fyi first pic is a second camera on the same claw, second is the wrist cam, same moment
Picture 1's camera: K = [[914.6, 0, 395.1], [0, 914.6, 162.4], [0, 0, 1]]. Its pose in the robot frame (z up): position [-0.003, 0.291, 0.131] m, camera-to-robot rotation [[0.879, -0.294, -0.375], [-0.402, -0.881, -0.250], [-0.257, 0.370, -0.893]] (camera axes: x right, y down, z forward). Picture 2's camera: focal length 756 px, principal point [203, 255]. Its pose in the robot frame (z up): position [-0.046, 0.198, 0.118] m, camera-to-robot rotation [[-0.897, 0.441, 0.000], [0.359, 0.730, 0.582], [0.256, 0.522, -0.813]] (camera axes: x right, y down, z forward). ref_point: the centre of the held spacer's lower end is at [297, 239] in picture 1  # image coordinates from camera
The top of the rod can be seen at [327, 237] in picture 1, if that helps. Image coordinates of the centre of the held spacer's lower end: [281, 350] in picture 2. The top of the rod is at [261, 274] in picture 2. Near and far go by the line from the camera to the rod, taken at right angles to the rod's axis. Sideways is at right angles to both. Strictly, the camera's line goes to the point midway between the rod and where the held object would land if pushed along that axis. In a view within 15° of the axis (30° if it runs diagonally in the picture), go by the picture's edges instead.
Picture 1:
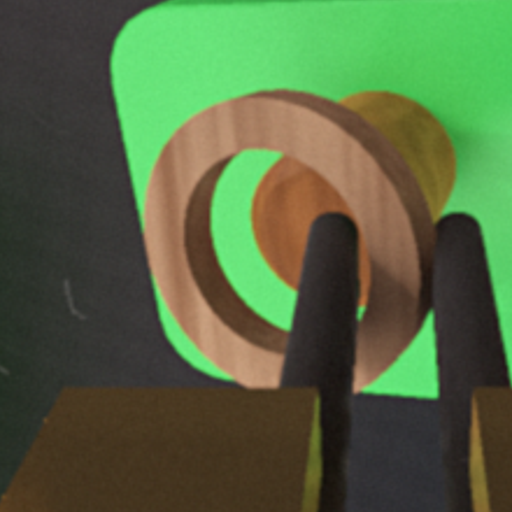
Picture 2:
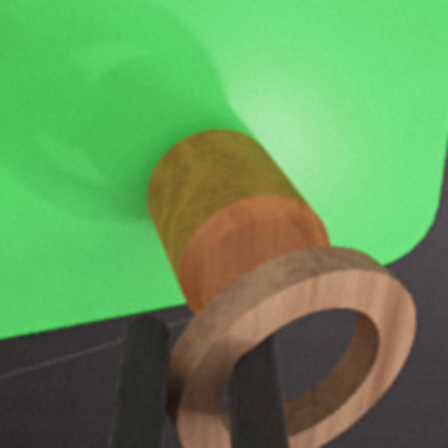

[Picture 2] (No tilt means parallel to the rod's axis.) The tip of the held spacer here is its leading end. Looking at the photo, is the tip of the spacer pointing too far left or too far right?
It's pointing too far left.

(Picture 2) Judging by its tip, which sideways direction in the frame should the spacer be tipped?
Right

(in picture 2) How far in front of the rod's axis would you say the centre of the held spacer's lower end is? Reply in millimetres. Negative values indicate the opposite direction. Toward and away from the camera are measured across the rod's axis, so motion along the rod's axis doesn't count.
-4.1

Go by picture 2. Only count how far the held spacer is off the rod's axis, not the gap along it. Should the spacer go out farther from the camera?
No

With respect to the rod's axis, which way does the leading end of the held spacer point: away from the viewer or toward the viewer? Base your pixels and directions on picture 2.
toward
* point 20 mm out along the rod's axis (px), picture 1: [260, 329]
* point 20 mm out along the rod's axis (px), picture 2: [319, 374]
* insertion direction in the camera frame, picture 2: [-0.26, -0.52, 0.81]
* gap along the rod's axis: 9.9 mm
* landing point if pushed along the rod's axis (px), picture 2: [256, 304]
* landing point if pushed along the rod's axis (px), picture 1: [328, 200]

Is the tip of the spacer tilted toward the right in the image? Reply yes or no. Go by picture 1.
yes

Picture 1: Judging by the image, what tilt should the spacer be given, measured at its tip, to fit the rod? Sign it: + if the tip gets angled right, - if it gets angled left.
-12°

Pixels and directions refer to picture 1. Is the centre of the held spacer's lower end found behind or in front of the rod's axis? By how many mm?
in front, 4.1 mm

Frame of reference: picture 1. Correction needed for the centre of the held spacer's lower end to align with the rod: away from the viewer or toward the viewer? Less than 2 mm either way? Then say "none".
away
